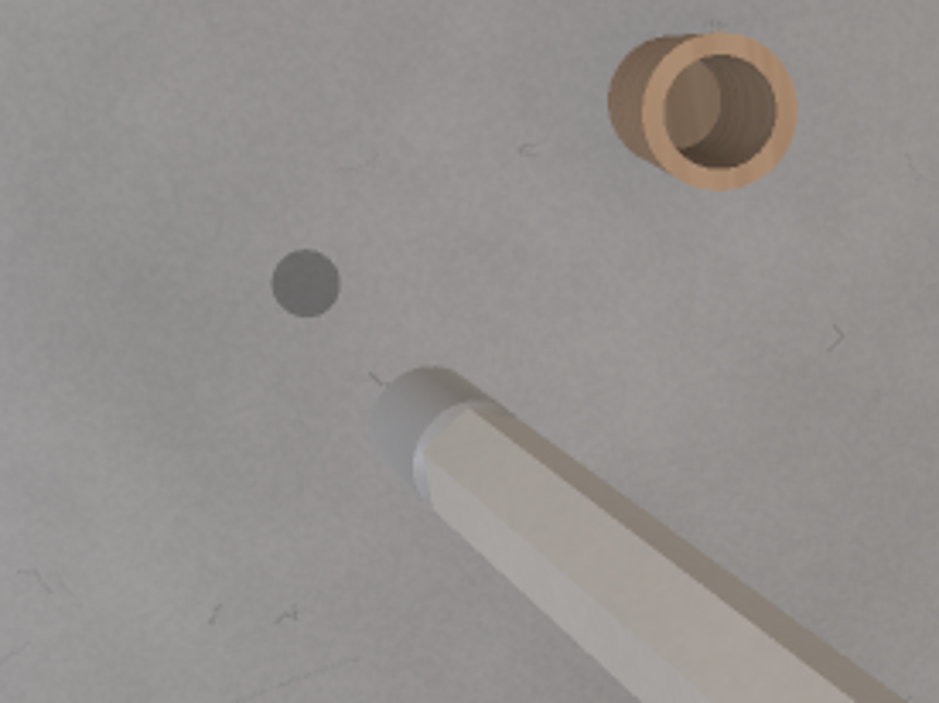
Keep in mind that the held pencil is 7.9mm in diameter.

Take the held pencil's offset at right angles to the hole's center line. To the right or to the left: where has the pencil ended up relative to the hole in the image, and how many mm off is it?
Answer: To the left, 23.3 mm
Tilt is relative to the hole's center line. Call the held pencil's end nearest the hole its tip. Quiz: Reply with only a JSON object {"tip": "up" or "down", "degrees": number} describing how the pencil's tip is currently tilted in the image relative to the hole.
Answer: {"tip": "up", "degrees": 7}
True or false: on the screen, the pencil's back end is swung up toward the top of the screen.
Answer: False
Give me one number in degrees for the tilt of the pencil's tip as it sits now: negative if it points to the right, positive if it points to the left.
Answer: +22°
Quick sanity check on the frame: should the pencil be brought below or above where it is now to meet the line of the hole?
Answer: Above
